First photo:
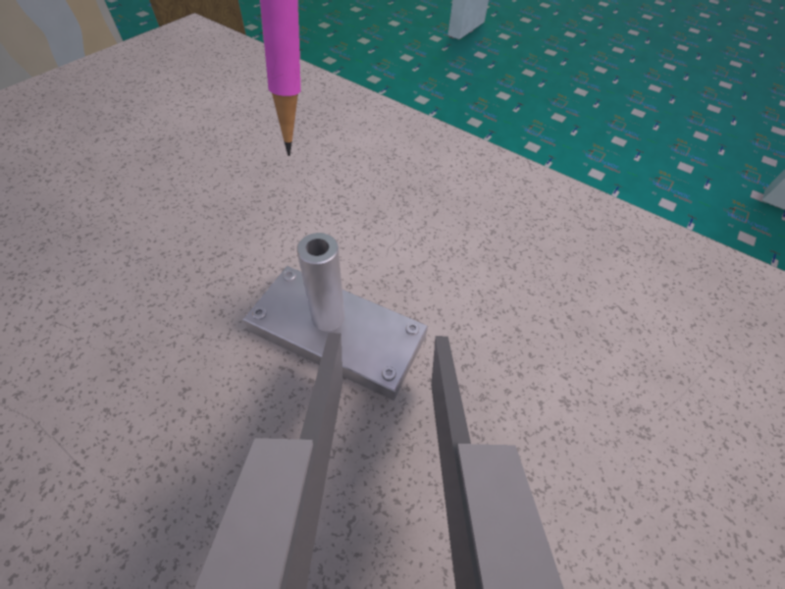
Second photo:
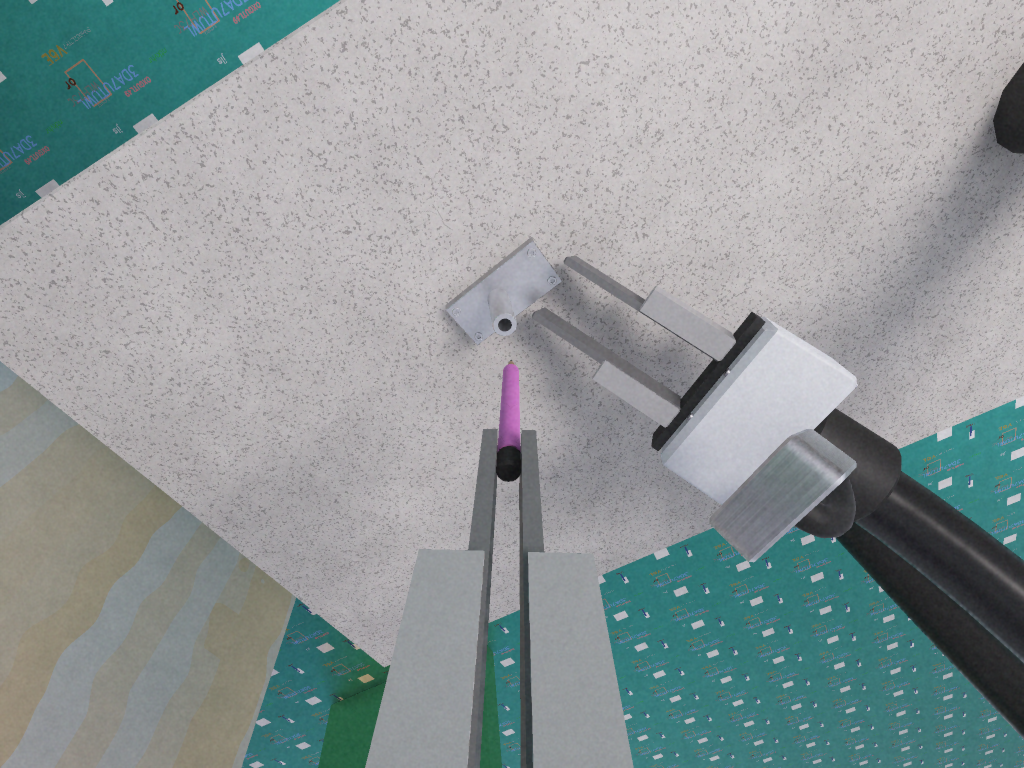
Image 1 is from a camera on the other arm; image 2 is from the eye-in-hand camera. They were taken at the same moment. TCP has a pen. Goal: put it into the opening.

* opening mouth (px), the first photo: [317, 247]
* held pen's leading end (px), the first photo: [288, 155]
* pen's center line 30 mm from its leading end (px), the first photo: [281, 32]
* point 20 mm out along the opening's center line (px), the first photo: [311, 205]
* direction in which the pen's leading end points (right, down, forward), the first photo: [-0.11, 0.70, 0.71]
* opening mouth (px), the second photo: [504, 325]
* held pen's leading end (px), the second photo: [511, 360]
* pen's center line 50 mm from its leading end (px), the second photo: [510, 396]
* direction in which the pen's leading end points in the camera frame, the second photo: [0.01, -0.37, 0.93]
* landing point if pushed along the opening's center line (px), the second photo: [504, 331]
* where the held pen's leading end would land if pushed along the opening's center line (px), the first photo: [306, 249]

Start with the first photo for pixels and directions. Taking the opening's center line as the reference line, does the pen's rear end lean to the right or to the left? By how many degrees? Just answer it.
right, 6.2°

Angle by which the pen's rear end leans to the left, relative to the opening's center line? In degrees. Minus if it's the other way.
-6.2

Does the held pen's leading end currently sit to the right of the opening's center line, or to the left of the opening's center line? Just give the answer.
left

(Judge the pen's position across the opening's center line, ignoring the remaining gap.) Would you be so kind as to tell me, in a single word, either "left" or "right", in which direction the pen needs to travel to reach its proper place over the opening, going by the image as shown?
right

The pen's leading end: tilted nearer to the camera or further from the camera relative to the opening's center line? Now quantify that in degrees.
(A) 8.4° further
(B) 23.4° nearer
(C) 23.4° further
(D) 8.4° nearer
D

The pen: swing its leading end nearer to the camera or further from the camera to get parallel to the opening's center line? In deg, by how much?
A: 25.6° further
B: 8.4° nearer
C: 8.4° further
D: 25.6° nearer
C

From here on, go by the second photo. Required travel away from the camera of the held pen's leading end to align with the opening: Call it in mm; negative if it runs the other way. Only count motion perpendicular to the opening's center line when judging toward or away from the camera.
-4

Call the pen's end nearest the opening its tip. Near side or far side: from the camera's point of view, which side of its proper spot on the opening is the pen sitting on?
Far side
